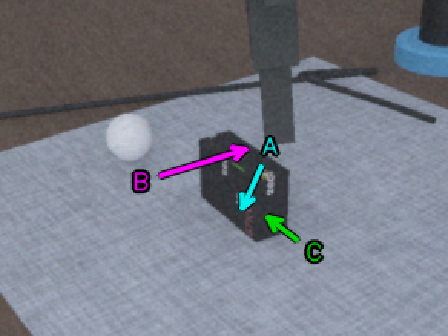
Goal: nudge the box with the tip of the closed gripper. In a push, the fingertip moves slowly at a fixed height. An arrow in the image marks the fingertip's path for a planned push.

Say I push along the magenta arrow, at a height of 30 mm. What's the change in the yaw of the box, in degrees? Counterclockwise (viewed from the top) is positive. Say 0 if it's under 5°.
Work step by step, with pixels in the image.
The push goes from (160, 175) to (245, 149).
In the image, it goes mostly right.
The center of mass is at (242, 184). Projected to the push's height, it's at (242, 174).
The push's line passes above the center of mass.
Pushing right, above the center of mass, turns it clockwise.
Answer: -50
